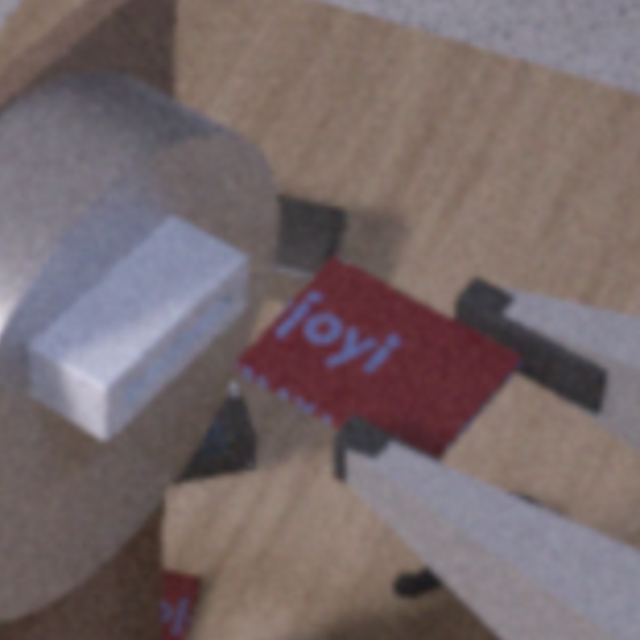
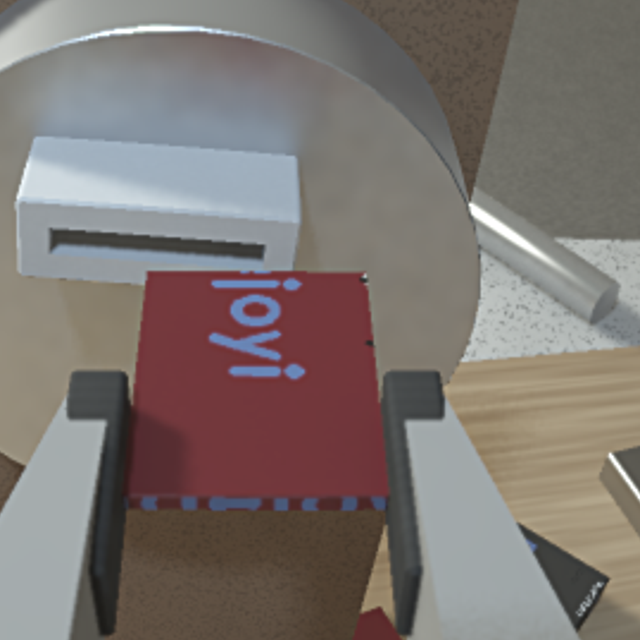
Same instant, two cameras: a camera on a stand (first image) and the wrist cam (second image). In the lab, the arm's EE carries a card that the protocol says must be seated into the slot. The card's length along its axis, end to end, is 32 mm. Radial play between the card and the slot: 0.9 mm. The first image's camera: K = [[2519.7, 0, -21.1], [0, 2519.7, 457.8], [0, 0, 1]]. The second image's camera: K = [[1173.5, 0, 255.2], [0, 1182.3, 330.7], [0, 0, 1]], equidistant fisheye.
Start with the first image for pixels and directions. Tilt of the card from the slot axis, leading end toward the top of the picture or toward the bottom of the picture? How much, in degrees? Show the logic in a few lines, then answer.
Leading end at (285, 311)
30 mm back along its center line: (461, 411)
If it were straight, that would be at (462, 409)
The difference has a component of 2.2 px toward the bottom of the picture
At about 7.3 px/mm, that's 2.2 / 7.3 = 0.3 mm
Its rear end leans asin(0.3 / 30) = 1° that way, so its leading end points toward the top of the picture
Answer: 1 degree up
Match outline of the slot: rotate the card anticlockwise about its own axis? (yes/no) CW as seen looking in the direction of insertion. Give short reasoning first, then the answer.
Across its leading end, its midline runs from (234, 365) to (334, 258)
Matched to the slot, that would run from (234, 360) to (333, 263)
So it's rolled about 6° anticlockwise
Answer: No
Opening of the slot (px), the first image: (178, 348)
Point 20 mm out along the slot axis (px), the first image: (291, 413)
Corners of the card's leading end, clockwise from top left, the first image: (334, 253), (334, 262), (234, 369), (234, 360)
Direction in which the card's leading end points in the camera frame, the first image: [-0.76, -0.49, 0.43]
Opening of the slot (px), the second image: (156, 249)
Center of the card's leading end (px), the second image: (256, 277)
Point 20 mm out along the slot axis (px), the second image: (143, 363)
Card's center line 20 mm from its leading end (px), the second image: (255, 408)
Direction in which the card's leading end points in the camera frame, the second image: [0.00, -0.66, 0.75]
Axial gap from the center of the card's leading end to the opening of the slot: 10.2 mm
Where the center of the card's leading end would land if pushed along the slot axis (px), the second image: (256, 222)
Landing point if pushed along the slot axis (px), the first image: (227, 279)
